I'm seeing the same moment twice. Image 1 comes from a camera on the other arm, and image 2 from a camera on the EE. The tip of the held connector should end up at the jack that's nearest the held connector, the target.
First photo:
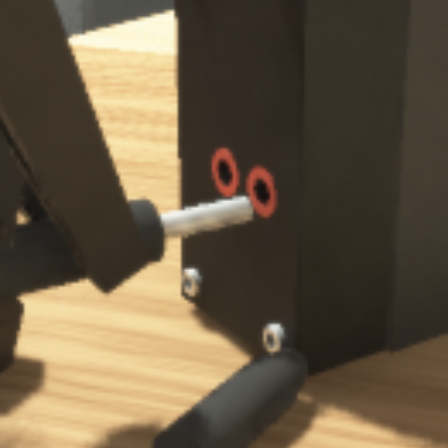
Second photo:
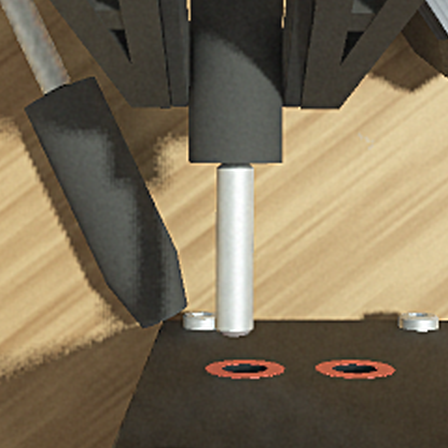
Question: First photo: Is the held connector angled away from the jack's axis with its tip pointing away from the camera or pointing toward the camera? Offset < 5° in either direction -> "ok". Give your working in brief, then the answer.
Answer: If it were straight, the held connector would be seen about 60° from end-on
It's seen about 60° from end-on
Its tail end leans 60 - 60 = 0°
Final answer: ok
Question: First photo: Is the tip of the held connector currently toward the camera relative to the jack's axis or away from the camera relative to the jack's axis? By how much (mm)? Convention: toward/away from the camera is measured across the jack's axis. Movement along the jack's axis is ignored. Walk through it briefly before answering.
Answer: The first photo: tip at (248, 208), jack at (261, 191)
The second photo: tip at (233, 333), jack at (244, 368)
Let g be the gap along the axis, d the offset away from the first photo's camera, and s the offset downward in the first photo
s ≈ 2.1 mm
In the first photo it looks 2.6 mm out along the axis: 0.85 g + 0.52 d = 2.6
In the second photo it looks -1.2 mm across the axis (right is positive): 0.91 d - 0.41 s = -1.2
Solving: g = 3.3 mm, d = -0.4 mm
Final answer: Toward, 0.4 mm
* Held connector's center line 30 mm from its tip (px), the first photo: (76, 246)
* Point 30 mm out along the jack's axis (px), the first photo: (93, 228)
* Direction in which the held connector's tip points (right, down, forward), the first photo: [0.80, -0.20, 0.56]
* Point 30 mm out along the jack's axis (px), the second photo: (247, 79)
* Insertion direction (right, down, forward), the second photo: [-0.01, 1.00, -0.04]
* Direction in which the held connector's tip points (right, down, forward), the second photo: [-0.01, 1.00, -0.04]
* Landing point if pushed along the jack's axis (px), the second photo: (233, 365)
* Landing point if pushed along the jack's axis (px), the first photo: (265, 204)
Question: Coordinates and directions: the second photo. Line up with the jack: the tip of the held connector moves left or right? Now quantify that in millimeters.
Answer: Right, 1.2 mm
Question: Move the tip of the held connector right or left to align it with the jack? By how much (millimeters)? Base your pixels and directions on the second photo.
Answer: Right, 1.2 mm
